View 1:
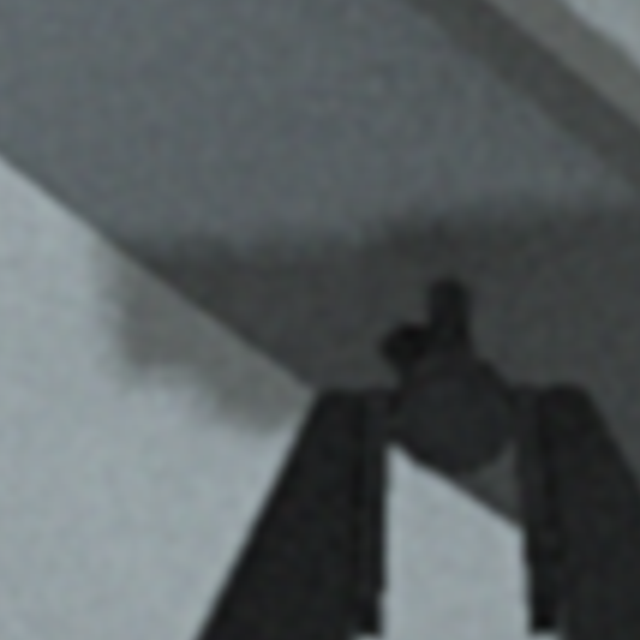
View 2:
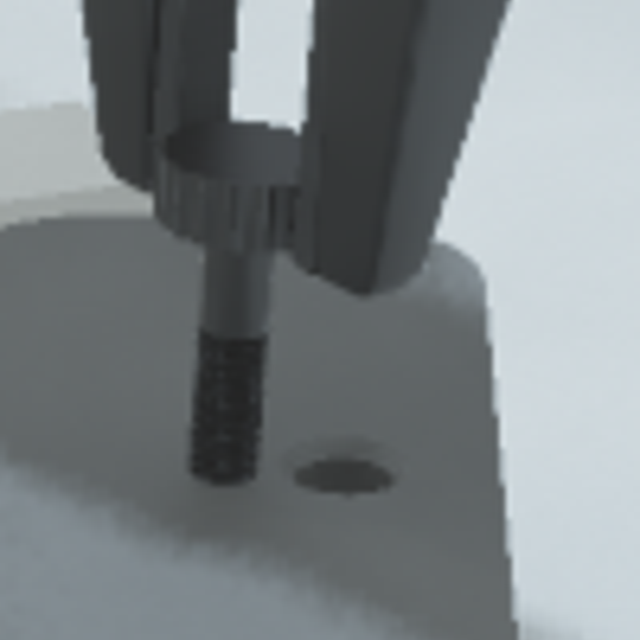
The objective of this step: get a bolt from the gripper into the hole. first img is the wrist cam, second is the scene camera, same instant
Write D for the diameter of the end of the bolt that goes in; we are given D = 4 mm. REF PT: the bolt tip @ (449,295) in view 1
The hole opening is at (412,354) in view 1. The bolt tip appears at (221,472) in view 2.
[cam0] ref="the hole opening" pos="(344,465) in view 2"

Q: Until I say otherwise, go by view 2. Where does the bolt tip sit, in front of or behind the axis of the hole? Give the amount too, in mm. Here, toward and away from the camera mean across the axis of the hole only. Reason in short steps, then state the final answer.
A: View 2: tip at (221,472), hole at (344,465)
View 1: tip at (449,295), hole at (412,354)
Let g be the gap along the axis, d the offset away from view 2's camera, and s the offset to the right in view 2
s ≈ -6.7 mm
In view 2 it looks -0.5 mm out along the axis: 0.9 g + 0.43 d + 0.01 s = -0.5
In view 1 it looks 3.5 mm across the axis (right is positive): 0.71 d - 0.71 s = 3.5
Solving: g = 0.4 mm, d = -1.8 mm
Answer: 1.8 mm in front
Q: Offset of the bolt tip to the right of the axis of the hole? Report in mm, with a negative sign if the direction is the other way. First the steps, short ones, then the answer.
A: Tip at (221,472), hole at (344,465)
Gap along the axis ≈ 0.3 mm
Pushed straight in, it lands at (221,476)
Its miss has a component of 122.1 px to the left
Scale that way ≈ 18.26 px/mm
Offset = 122.1 / 18.26 = 6.7 mm
Answer: -6.7
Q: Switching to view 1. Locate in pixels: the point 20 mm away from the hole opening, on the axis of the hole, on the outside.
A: (421,492)
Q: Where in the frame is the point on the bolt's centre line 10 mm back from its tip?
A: (450,362)
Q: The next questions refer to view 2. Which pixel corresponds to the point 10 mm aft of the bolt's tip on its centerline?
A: (235,304)
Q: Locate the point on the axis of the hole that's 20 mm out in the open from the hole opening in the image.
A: (352,126)
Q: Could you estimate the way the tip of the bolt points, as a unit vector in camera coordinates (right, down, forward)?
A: [-0.06, 0.93, 0.36]
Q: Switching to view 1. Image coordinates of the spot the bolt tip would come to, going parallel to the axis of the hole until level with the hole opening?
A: (449,294)
